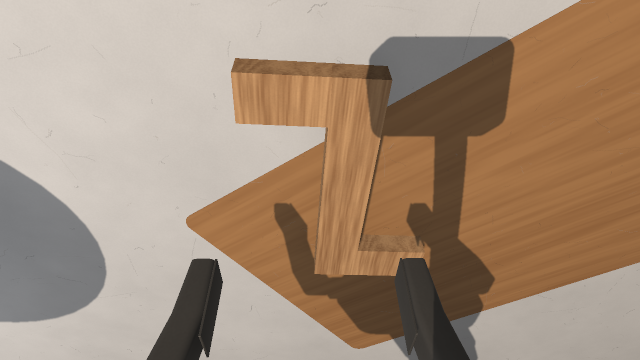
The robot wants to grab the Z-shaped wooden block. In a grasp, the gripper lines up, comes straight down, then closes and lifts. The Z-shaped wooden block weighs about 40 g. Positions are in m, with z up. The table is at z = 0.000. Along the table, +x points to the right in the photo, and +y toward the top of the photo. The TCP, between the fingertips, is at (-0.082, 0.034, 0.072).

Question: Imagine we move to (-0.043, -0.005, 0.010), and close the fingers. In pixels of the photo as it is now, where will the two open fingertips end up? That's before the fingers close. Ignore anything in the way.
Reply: (322, 217) and (440, 217)

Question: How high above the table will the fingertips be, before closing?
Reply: 0.010 m

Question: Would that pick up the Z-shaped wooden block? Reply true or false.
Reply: false
